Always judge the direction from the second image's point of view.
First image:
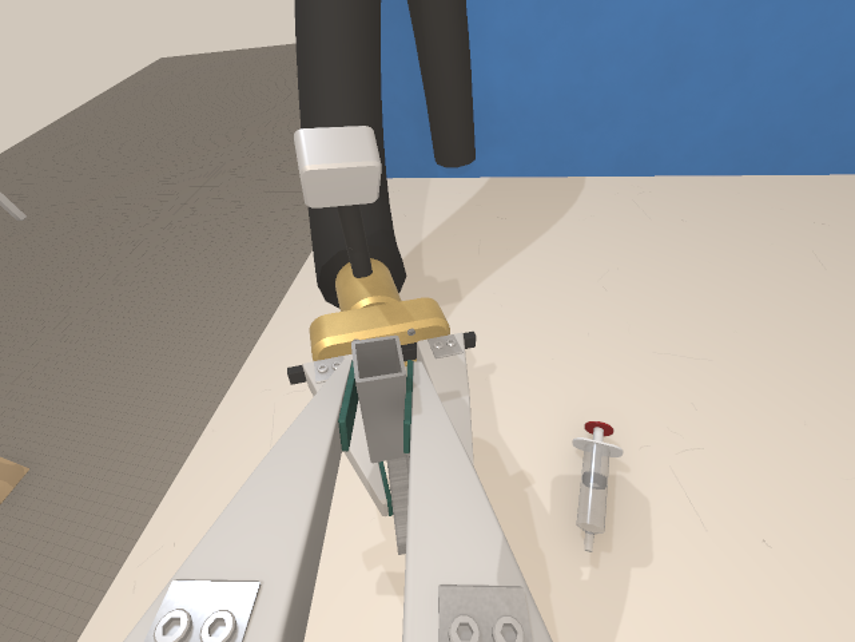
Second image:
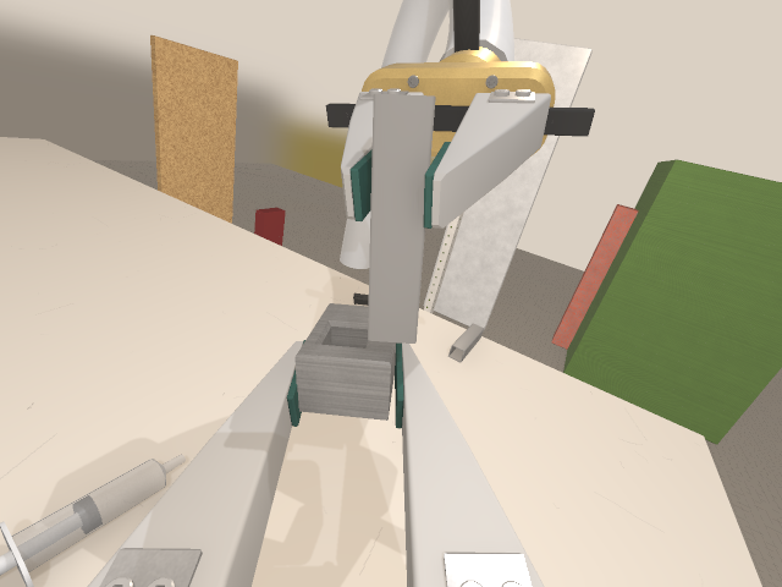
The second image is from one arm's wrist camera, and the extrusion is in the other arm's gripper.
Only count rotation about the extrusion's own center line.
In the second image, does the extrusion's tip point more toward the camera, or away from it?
away
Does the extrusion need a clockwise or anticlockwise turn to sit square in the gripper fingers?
clockwise
